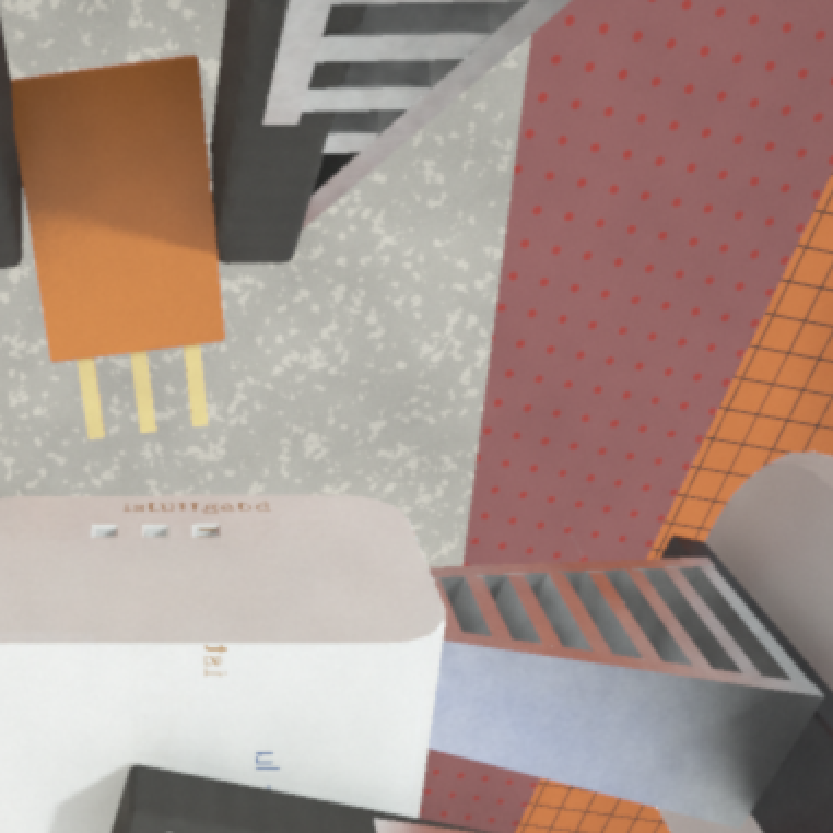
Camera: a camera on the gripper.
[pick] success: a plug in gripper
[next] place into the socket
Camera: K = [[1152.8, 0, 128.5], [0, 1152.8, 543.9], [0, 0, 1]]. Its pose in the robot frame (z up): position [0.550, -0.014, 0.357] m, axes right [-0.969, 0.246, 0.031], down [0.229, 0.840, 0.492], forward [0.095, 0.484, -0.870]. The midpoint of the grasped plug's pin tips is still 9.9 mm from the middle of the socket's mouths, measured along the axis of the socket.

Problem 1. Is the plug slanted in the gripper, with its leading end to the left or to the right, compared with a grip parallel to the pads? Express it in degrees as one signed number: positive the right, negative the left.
6
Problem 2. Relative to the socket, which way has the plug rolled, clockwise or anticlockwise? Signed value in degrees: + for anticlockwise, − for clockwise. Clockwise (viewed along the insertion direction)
2
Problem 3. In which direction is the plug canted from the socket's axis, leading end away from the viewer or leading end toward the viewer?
toward
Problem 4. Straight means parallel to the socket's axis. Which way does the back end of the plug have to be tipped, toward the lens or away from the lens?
Toward the lens
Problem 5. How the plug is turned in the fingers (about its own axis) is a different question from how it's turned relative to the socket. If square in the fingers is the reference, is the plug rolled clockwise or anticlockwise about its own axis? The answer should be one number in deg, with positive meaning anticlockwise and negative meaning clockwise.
0
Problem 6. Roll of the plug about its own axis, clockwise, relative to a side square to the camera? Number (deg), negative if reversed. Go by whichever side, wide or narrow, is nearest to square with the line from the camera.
1
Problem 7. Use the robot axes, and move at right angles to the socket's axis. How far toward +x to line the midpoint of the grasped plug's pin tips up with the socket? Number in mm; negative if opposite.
-1
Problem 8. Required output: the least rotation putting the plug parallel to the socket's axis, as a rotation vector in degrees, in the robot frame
[-5, 1, -6]
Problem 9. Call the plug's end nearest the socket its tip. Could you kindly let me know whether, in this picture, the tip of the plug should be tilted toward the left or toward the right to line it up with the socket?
The tip should be tilted toward the left.
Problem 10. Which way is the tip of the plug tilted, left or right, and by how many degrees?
Right, 6 degrees
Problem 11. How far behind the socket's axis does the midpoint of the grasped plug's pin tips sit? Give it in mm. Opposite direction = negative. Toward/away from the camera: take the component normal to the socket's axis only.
2
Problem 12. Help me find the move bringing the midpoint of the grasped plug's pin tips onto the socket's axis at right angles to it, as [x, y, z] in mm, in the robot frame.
[-0.5, 0.1, 2.3]
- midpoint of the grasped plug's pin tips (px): x=148, y=429
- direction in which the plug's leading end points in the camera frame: [0.13, 0.91, 0.40]
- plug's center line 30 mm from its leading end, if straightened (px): x=145, y=103
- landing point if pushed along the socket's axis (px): x=149, y=520
